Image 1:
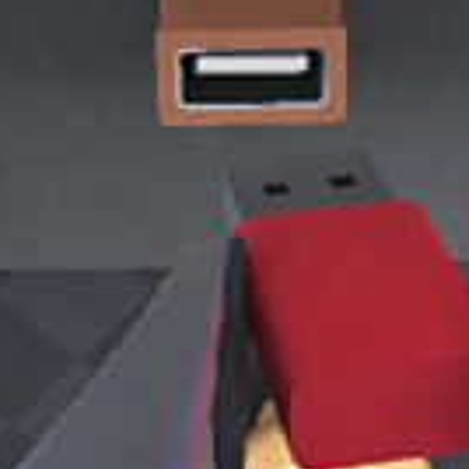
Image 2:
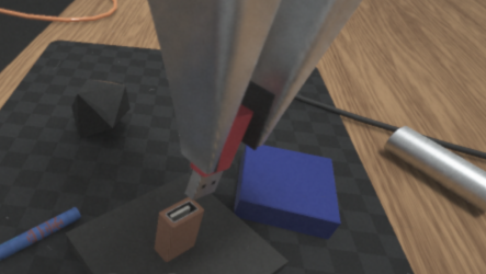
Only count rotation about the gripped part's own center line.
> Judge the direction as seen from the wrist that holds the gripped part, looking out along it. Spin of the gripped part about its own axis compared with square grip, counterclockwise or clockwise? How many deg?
Counterclockwise, 1.0°
